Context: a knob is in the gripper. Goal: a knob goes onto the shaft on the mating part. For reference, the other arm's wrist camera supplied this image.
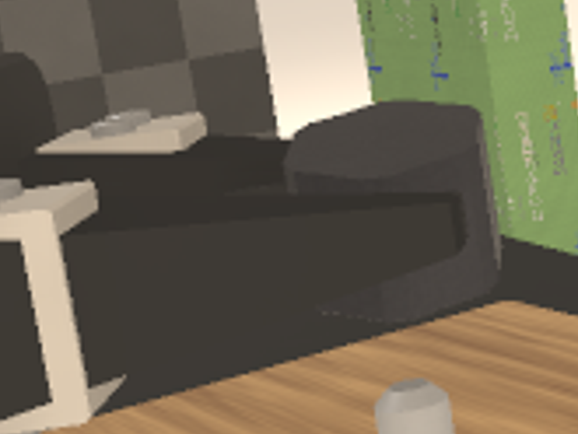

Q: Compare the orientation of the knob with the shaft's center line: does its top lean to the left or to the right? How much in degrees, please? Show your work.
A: Leading end at [408, 276]
10 mm back along its center line: [393, 194]
If it were straight, that would be at [394, 188]
The difference has a component of 1.3 px to the left
At about 9.28 px/mm, that's 1.3 / 9.28 = 0.1 mm
Its top leans asin(0.1 / 10) = 1° that way, so its leading end points to the right
=> left, 1°
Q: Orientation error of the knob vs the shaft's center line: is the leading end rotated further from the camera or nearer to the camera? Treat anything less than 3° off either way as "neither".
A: further
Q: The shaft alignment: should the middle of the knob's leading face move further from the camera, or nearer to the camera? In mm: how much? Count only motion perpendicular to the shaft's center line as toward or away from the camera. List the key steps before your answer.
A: Leading end at [408, 276], shaft at [408, 385]
Gap along the axis ≈ 11.3 mm
Pushed straight on, it lands at [424, 374]
Its miss has a component of 7.4 px further from the camera
Scale that way ≈ 2.32 px/mm
Offset = 7.4 / 2.32 = 3.2 mm
=> nearer, 3.2 mm
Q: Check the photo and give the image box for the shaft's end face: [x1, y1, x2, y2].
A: [388, 378, 429, 391]
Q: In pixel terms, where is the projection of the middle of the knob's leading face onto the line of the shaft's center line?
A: [392, 285]
